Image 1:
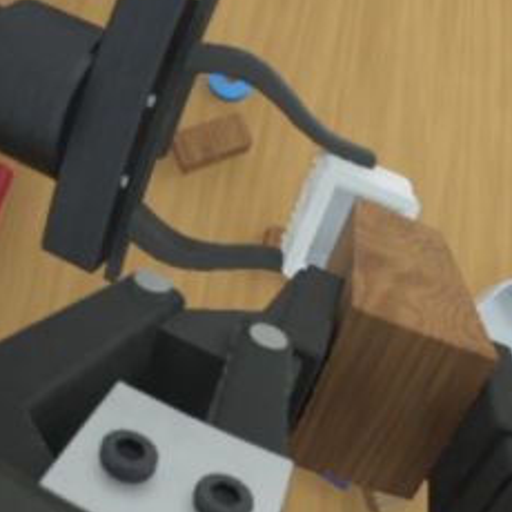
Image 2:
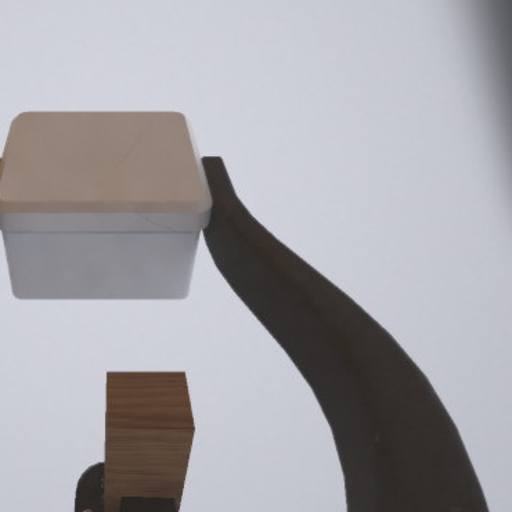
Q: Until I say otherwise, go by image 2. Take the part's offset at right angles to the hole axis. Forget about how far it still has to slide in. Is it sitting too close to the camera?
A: Yes
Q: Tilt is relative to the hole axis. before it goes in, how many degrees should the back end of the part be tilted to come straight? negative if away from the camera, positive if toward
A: -6°
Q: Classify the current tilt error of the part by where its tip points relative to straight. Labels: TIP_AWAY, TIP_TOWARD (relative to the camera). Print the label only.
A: TIP_AWAY
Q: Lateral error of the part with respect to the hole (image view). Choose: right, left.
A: Right
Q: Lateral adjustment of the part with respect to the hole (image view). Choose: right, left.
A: Left
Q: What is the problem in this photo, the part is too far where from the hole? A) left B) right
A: B
